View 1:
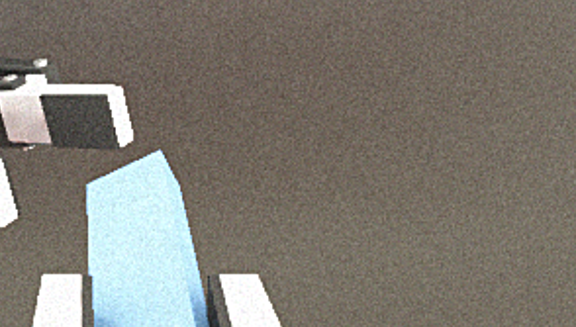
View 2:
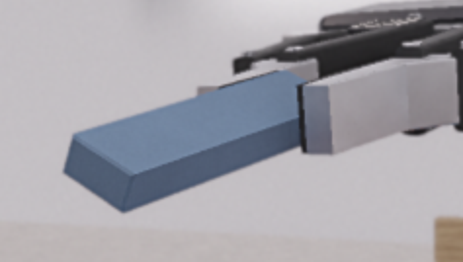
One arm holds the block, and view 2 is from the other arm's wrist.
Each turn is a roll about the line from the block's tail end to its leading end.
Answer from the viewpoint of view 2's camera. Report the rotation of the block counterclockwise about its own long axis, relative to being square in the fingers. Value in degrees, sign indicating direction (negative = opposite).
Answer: -27
